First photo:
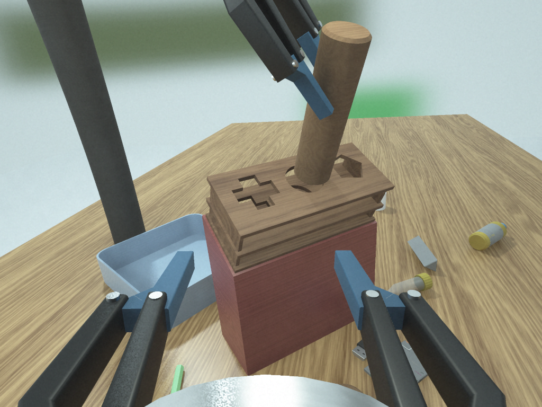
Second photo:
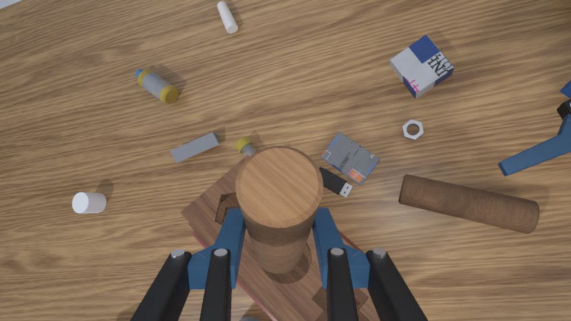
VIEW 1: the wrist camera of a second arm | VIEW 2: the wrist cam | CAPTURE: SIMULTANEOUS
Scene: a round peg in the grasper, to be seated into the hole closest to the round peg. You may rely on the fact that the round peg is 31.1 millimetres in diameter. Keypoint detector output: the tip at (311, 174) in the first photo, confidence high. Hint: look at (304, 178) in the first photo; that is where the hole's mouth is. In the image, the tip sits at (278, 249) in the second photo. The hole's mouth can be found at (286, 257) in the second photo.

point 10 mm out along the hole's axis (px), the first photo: (307, 169)
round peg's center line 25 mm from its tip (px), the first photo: (317, 150)
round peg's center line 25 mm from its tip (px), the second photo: (278, 240)
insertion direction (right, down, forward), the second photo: [-0.02, 0.48, 0.88]
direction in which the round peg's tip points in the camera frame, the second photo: [-0.02, 0.43, 0.90]
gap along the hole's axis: 3 mm
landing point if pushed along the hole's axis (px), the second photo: (278, 250)
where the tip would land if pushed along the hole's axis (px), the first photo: (310, 176)
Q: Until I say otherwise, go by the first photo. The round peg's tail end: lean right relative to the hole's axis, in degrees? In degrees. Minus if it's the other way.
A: -3
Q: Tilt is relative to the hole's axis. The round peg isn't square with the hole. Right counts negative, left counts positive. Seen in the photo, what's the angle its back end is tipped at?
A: 3°
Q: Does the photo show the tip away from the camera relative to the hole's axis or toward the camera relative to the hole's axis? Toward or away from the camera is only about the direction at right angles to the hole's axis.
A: away
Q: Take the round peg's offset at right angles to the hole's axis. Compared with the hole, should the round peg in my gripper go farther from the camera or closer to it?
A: It should go closer to the camera.
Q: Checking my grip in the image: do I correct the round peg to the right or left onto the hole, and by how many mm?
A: Left, 4 mm
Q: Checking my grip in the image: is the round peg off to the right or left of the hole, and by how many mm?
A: Right, 4 mm
